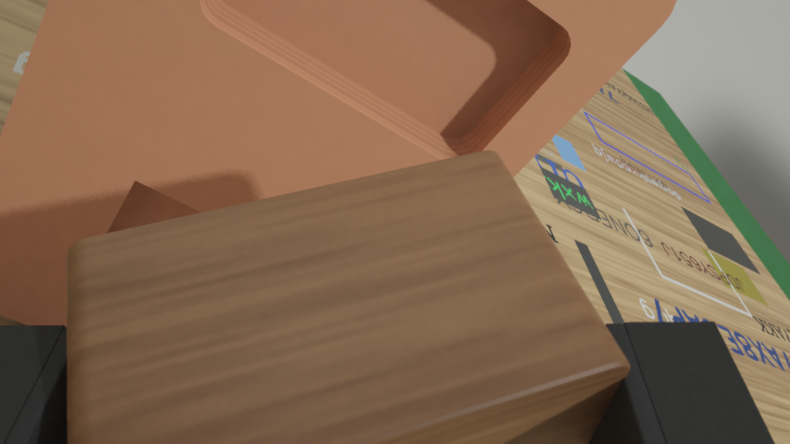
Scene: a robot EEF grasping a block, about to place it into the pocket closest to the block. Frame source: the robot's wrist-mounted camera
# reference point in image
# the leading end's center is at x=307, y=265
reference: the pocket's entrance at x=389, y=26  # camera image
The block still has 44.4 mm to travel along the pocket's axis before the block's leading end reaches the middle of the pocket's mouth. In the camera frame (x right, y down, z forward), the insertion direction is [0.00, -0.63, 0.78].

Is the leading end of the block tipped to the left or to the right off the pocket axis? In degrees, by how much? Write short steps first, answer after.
Leading end at x=307, y=265
20 mm back along its center line: x=342, y=381
If it were straight, that would be at x=290, y=373
The difference has a component of 52.6 px to the right
At about 7.88 px/mm, that's 52.6 / 7.88 = 6.7 mm
Its tail end leans asin(6.7 / 20) = 20° that way, so its leading end points to the left
Answer: 20° left

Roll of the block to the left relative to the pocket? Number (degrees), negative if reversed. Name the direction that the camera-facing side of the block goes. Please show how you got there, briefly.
Across its leading end, its midline runs from x=100, y=315 to x=488, y=220
Matched to the pocket, that would run from x=102, y=228 to x=449, y=290
So it's rolled about 35° to the left
Answer: +35

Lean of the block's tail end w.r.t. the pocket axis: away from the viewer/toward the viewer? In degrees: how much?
8° away

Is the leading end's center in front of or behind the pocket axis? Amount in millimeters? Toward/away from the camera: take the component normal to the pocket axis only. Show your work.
Leading end at x=307, y=265, pocket at x=389, y=26
Gap along the axis ≈ 44.4 mm
Pushed straight in, it lands at x=330, y=114
Its miss has a component of 93.8 px away from the viewer
Scale that way ≈ 4.77 px/mm
Offset = 93.8 / 4.77 = 19.7 mm
Answer: 19.7 mm behind

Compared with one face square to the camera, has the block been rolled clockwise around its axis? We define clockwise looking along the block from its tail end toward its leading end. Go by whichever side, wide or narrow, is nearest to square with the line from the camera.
yes
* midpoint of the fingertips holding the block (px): x=347, y=372
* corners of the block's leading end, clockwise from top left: x=58, y=241, x=502, y=144, x=477, y=281, x=133, y=372
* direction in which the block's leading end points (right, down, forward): [-0.31, -0.72, 0.62]
